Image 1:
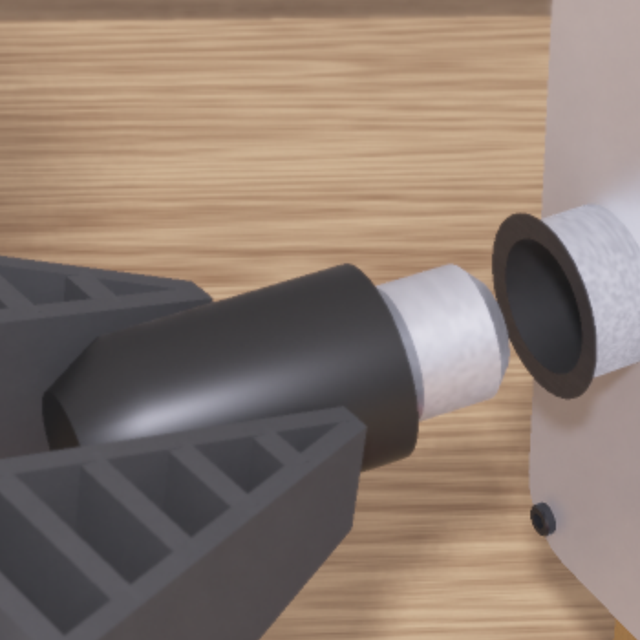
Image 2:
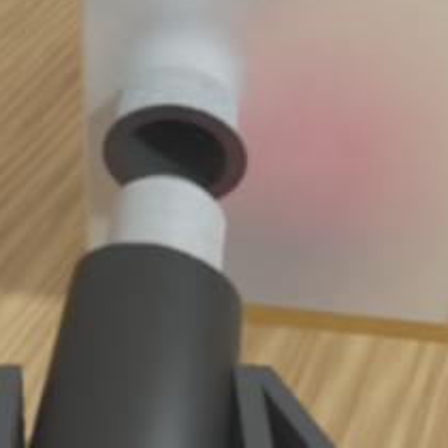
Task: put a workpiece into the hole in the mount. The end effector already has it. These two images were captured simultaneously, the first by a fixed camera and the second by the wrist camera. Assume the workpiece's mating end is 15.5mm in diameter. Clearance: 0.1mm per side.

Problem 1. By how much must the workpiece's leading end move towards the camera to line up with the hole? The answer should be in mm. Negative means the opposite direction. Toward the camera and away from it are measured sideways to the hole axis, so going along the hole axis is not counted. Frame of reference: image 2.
0.0
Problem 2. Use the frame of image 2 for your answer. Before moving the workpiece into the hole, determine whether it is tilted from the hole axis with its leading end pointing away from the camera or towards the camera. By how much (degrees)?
towards, 2.4°
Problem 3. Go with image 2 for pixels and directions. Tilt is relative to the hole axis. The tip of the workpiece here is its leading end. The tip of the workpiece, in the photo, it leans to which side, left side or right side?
right
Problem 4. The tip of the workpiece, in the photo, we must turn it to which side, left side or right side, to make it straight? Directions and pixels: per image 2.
left
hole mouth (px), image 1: (543, 306)
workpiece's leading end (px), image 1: (487, 326)
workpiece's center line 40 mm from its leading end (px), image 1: (151, 431)
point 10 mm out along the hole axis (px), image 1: (468, 332)
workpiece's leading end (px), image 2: (171, 201)
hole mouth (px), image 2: (174, 157)
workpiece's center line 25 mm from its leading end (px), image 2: (140, 390)
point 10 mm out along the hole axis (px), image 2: (170, 216)
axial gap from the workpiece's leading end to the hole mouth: 7.5 mm
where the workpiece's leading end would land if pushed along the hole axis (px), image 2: (174, 157)
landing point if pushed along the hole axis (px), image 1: (543, 307)
